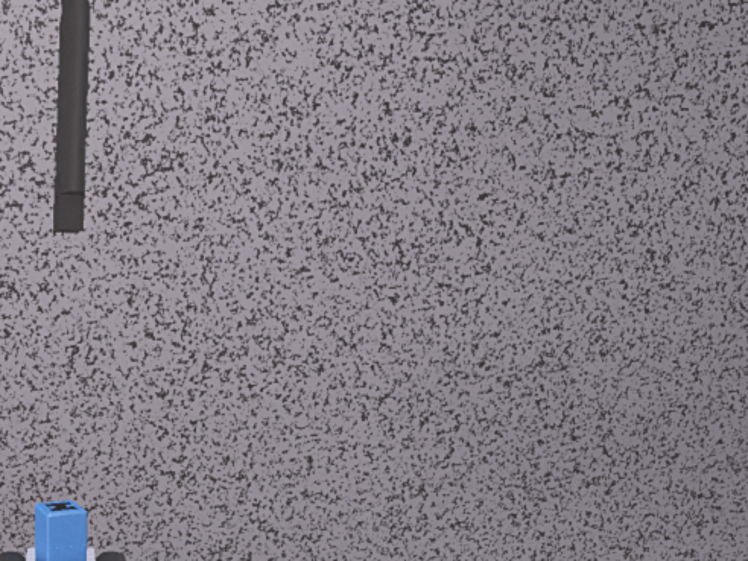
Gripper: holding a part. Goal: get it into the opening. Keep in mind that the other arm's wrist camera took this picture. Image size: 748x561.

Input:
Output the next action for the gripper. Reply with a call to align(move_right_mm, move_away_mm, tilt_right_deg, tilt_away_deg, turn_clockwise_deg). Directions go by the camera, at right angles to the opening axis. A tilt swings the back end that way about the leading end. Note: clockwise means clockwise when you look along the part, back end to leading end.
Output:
align(-1.1, 2.7, -2, -5, -7)
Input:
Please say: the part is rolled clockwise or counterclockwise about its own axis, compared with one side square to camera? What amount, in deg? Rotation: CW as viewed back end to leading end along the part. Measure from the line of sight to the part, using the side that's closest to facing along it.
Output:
Can't tell exactly from this view: somewhere between 4° counterclockwise and 31° counterclockwise. A closer look or another angle would help.
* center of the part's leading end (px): [68, 231]
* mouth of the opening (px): [60, 506]
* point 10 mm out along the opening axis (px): [60, 444]
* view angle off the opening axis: 74°
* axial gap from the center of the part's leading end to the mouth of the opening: 41.1 mm
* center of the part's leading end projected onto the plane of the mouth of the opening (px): [67, 511]
